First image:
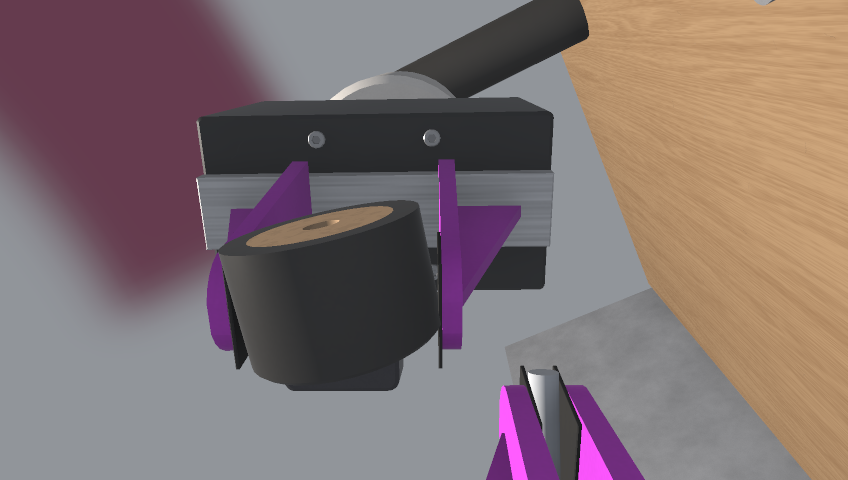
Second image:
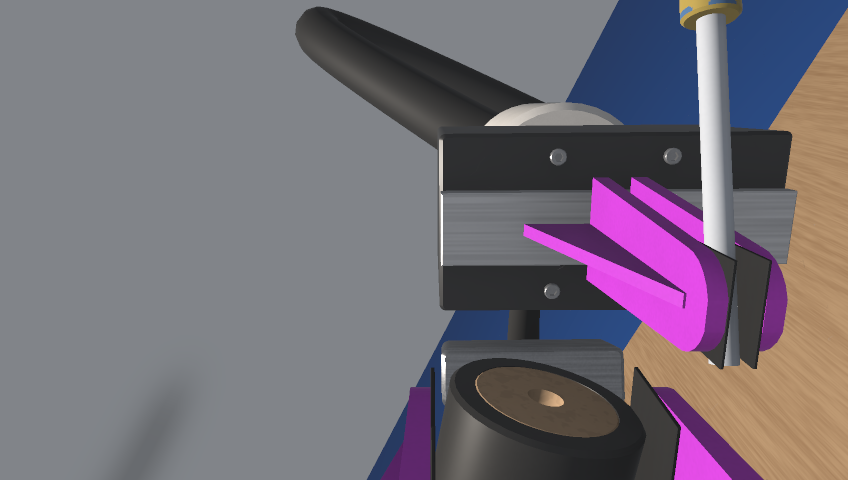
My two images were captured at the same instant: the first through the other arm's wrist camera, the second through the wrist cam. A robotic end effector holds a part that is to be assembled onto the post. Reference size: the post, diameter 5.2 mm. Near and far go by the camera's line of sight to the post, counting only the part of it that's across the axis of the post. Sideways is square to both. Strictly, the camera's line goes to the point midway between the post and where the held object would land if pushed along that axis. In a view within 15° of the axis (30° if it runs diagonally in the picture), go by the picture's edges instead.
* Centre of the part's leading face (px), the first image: [349, 339]
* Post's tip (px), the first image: [543, 372]
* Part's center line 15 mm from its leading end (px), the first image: [330, 261]
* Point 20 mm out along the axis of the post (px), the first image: [541, 257]
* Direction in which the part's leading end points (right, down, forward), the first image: [0.20, 0.96, 0.21]
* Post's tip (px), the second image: [724, 363]
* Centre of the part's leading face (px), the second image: [545, 397]
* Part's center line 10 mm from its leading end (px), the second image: [533, 447]
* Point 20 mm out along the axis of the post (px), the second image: [728, 472]
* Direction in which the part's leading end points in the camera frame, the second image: [0.18, -0.97, -0.18]
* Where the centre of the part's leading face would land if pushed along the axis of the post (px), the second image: [545, 368]
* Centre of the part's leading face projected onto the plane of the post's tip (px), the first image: [349, 367]
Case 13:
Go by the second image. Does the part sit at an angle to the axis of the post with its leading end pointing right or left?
Right
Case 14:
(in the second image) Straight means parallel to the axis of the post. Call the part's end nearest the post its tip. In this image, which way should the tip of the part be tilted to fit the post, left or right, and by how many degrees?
Left, 15 degrees
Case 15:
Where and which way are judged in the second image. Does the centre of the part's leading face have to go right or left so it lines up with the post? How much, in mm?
Right, 31.0 mm
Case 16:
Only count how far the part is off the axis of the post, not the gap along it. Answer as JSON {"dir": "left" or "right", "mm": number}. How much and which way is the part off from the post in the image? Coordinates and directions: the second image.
{"dir": "left", "mm": 31.0}
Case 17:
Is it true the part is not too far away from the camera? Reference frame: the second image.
Yes
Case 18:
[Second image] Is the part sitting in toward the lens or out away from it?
in
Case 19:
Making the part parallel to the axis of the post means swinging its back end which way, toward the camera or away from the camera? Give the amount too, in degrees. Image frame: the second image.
Toward, 10°
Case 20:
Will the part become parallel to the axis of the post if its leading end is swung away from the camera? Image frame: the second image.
Yes
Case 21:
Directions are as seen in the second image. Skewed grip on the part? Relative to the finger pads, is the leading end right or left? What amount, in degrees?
Right, 11°
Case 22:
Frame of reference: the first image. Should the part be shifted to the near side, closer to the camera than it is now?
Yes
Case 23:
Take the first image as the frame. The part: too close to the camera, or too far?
Too far
